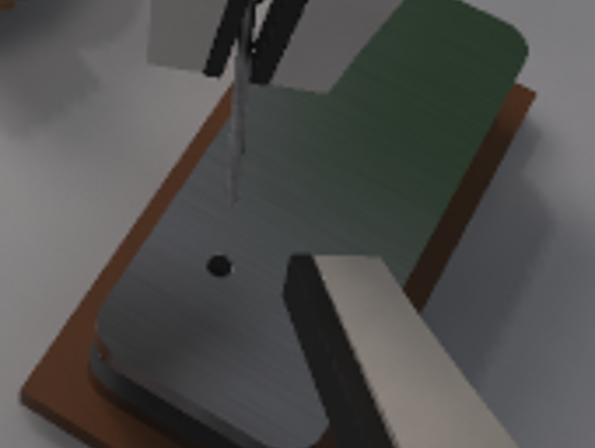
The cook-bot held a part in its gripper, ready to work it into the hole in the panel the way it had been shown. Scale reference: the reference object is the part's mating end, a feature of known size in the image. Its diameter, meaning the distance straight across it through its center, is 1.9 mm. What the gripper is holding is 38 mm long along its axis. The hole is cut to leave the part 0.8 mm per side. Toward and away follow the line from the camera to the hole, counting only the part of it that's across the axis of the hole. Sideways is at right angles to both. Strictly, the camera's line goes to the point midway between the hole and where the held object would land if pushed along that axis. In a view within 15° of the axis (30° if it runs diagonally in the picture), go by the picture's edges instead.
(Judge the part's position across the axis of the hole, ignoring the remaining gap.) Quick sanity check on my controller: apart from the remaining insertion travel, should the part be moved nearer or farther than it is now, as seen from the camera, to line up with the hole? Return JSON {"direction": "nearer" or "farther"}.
{"direction": "farther"}

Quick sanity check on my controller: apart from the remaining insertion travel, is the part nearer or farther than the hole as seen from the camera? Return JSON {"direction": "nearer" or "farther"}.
{"direction": "nearer"}

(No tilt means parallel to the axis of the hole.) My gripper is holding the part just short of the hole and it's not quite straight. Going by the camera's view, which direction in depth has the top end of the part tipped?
Away from the camera

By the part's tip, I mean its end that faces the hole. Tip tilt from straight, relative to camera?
6° toward the camera.

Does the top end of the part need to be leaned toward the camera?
Yes

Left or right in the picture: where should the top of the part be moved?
Right

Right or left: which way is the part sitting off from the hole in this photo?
left

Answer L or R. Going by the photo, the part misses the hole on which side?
L

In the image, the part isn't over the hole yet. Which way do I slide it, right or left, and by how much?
Right, 1 mm
